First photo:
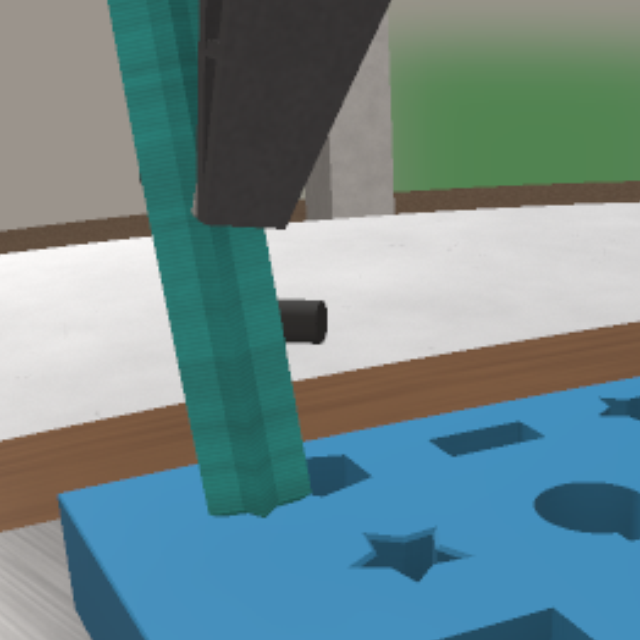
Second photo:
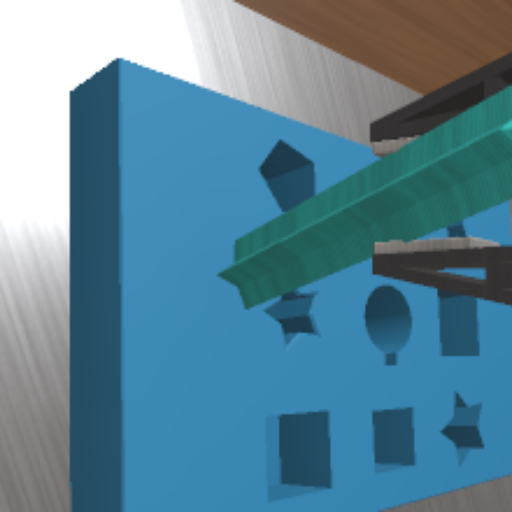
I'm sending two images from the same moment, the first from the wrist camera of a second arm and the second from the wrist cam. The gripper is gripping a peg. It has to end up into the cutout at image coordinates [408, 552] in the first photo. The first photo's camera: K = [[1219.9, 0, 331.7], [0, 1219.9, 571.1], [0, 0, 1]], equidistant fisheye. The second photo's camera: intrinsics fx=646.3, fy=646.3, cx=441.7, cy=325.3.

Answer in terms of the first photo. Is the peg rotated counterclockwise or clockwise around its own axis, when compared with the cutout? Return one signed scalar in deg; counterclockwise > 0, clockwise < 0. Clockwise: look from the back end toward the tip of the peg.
4
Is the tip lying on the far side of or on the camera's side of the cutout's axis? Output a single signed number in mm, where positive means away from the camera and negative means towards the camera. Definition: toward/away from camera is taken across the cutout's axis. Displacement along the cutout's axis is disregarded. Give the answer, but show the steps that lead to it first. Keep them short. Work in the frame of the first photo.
The first photo: tip at (259, 504), cutout at (408, 552)
The second photo: tip at (248, 276), cutout at (295, 313)
Let g be the gap along the axis, d the offset away from the first photo's camera, and s the offset to the right in the first photo
s ≈ -18.2 mm
In the first photo it looks 6.2 mm out along the axis: 0.89 g + 0.45 d + 0.03 s = 6.2
In the second photo it looks -7.9 mm across the axis (down is positive): -0.84 d + 0.55 s = -7.9
Solving: g = 8.8 mm, d = -2.5 mm
Final answer: -2.5
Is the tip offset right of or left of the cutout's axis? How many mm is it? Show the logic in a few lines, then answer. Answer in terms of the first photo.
Tip at (259, 504), cutout at (408, 552)
Gap along the axis ≈ 8.8 mm
Pushed straight in, it lands at (264, 568)
Its miss has a component of 144.5 px left
Scale that way ≈ 7.94 px/mm
Offset = 144.5 / 7.94 = 18.2 mm
Final answer: 18.2 mm left
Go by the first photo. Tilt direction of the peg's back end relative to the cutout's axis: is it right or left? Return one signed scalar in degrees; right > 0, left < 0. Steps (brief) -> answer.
Tip at (259, 504)
50 mm back along its center line: (182, 94)
If it were straight, that would be at (230, 89)
The difference has a component of 51.8 px left
At about 9.01 px/mm, that's 51.8 / 9.01 = 5.7 mm
Its back end leans asin(5.7 / 50) = 7° that way, so its tip points right
Final answer: -7
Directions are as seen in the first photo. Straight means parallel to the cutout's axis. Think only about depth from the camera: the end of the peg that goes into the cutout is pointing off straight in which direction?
Toward the camera
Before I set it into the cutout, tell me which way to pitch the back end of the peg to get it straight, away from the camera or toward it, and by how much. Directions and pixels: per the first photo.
Toward the camera by 4°
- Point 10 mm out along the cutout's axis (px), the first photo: (407, 480)
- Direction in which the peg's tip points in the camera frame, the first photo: [0.16, 0.91, 0.39]
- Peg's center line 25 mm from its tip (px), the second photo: (333, 235)
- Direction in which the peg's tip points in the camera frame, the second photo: [-0.73, 0.20, 0.65]
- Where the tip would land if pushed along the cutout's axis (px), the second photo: (220, 282)
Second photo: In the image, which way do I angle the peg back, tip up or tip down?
Tip up
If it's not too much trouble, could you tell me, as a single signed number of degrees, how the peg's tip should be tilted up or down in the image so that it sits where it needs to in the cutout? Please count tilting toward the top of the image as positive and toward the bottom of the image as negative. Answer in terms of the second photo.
+7°
